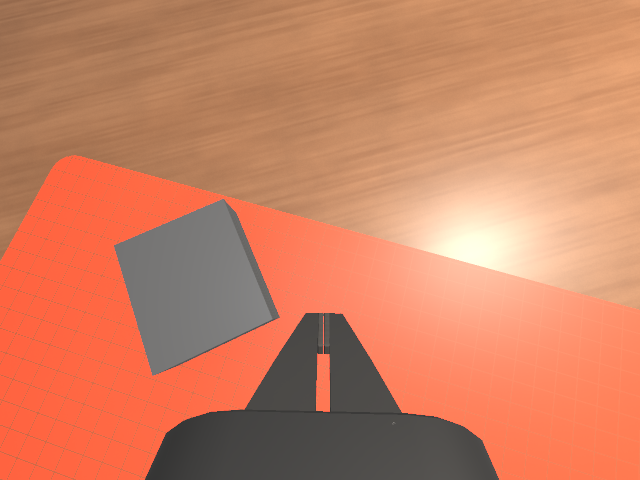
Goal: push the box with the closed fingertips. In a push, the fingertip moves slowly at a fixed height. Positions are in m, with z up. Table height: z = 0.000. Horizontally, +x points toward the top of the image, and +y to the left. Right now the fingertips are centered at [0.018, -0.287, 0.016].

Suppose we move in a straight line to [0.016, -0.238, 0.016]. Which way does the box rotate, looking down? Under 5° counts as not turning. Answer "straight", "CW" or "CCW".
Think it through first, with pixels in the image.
The push goes from [323, 316] to [222, 322].
In the image, it goes mostly left.
The center of mass is at [200, 283]. Projected to the push's height, it's at [196, 282].
The push's line passes below the center of mass.
Pushing left, below the center of mass, turns it clockwise.
Answer: CW

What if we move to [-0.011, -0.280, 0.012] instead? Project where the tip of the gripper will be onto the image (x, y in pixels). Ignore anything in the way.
[309, 380]

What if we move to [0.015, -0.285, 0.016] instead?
[319, 324]
